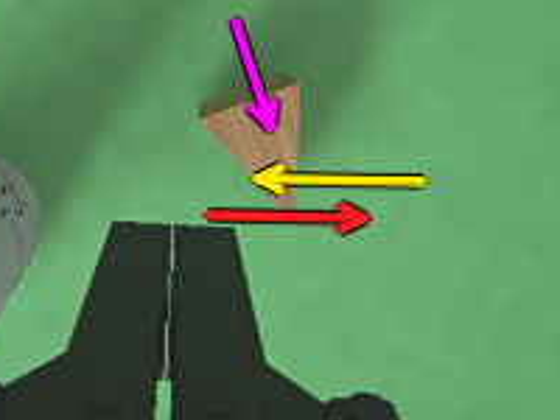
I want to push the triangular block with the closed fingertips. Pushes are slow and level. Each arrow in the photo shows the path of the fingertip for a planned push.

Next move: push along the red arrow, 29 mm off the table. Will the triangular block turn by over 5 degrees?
Yes
